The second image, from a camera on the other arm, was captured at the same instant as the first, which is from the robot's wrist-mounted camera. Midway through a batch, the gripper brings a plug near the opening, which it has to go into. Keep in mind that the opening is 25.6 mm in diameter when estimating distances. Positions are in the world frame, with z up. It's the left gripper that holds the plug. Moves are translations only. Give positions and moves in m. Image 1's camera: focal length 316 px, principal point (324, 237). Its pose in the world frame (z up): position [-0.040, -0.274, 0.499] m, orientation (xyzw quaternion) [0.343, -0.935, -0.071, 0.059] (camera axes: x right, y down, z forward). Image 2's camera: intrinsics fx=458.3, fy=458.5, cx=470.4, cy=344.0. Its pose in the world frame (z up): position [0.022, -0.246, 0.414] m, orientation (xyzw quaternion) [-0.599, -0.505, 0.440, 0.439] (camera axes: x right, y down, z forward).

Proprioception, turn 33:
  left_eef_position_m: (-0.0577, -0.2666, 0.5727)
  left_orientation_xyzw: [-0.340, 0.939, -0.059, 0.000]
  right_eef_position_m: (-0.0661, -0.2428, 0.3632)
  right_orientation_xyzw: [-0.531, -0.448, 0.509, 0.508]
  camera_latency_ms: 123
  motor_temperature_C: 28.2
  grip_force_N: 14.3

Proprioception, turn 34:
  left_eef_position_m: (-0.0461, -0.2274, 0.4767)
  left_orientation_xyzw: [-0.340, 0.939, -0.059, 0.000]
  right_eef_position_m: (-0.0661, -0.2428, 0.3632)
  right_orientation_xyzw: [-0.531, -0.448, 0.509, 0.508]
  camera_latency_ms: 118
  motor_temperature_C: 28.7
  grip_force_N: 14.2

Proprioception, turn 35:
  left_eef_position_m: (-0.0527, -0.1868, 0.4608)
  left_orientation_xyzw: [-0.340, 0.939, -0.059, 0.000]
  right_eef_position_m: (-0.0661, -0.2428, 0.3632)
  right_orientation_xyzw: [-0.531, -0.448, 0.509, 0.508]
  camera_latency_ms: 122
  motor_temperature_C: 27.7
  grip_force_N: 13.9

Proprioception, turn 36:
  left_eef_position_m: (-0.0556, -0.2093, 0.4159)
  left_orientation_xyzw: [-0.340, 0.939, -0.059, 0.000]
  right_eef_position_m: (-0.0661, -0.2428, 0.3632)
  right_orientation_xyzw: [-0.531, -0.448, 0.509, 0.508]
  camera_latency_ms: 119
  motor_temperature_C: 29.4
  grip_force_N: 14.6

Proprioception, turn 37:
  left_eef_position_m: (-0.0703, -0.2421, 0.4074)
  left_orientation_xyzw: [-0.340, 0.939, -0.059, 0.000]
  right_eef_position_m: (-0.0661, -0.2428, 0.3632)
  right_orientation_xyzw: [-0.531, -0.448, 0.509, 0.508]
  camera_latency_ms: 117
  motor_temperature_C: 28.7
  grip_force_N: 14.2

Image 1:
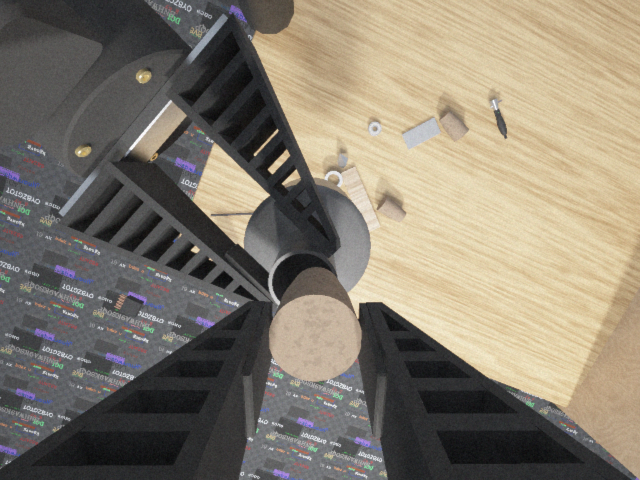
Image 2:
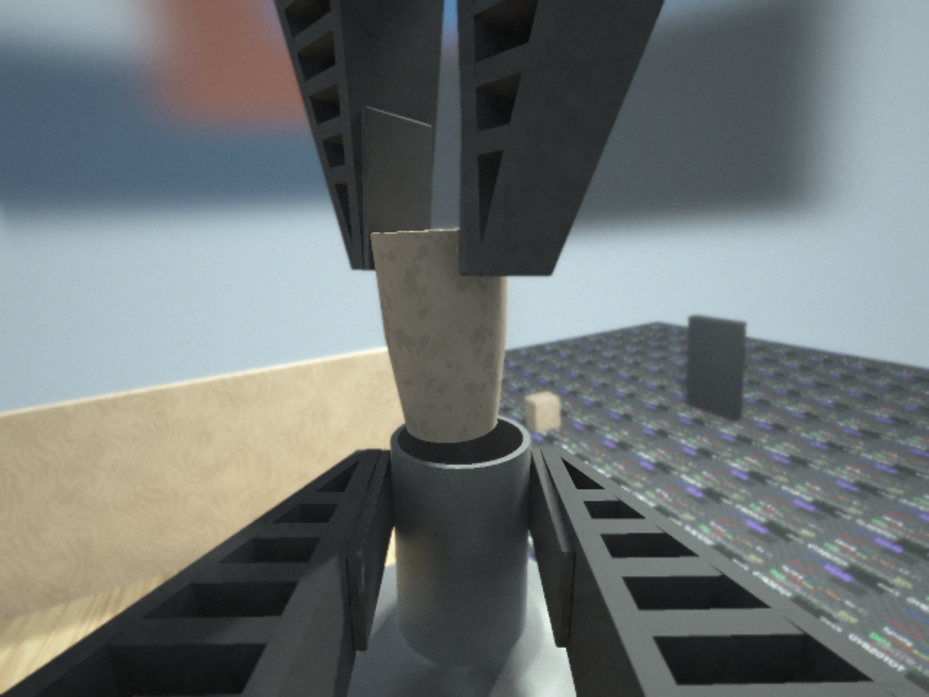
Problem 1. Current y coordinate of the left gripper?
-0.2421
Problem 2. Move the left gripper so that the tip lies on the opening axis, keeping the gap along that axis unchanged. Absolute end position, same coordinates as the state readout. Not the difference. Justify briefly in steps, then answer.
Now at (-0.0703, -0.2421, 0.4074)
Move by (0.0058, 0.0014, 0.0000)
x: -0.0703 + 0.0058 = -0.0645
y: -0.2421 + 0.0014 = -0.2407
z: 0.4074 + 0.0000 = 0.4074
Final answer: (-0.0645, -0.2407, 0.4074)
